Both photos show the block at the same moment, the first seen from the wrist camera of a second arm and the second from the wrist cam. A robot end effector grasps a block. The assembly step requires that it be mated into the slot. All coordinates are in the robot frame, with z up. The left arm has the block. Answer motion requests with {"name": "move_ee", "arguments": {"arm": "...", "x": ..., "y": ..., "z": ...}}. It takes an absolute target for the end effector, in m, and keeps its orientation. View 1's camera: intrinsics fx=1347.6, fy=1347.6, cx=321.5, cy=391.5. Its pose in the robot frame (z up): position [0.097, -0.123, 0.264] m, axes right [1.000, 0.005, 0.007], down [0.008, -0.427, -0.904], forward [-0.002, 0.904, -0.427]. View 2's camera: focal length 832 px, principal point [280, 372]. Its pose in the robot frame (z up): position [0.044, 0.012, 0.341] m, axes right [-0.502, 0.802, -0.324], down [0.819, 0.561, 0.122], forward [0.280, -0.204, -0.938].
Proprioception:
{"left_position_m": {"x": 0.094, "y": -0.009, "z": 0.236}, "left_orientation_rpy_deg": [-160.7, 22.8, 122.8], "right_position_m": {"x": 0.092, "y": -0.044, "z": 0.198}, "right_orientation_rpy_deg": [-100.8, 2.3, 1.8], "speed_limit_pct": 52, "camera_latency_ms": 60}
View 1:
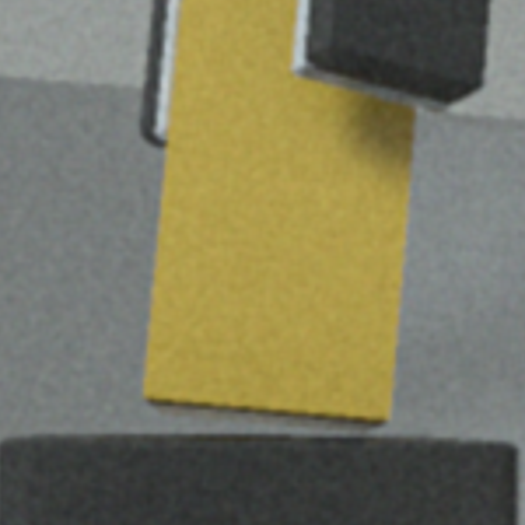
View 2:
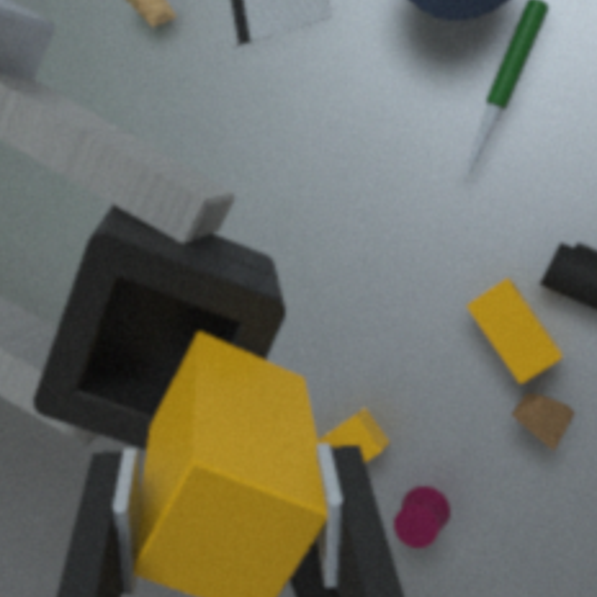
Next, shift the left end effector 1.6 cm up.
{"name": "move_ee", "arguments": {"arm": "left", "x": 0.094, "y": -0.009, "z": 0.252}}
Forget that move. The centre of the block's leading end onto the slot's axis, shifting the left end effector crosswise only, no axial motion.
{"name": "move_ee", "arguments": {"arm": "left", "x": 0.093, "y": -0.021, "z": 0.242}}
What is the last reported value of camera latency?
60 ms
